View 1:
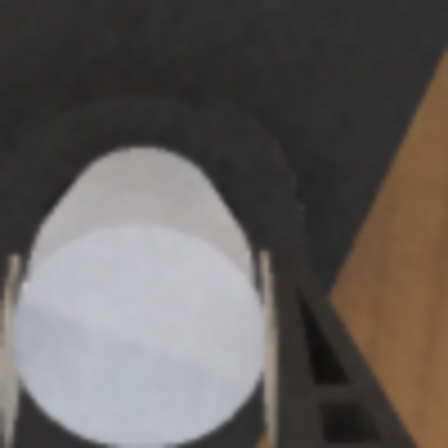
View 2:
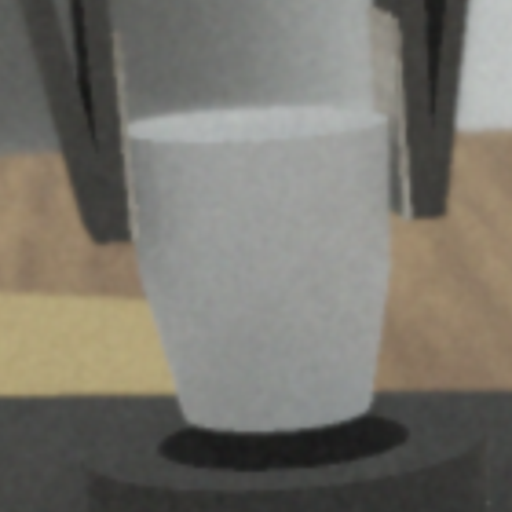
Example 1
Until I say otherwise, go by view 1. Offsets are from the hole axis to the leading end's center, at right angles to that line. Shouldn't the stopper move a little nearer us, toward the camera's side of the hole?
No

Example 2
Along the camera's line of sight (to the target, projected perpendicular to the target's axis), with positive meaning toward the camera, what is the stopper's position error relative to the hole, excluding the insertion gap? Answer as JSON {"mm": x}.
{"mm": 4.5}
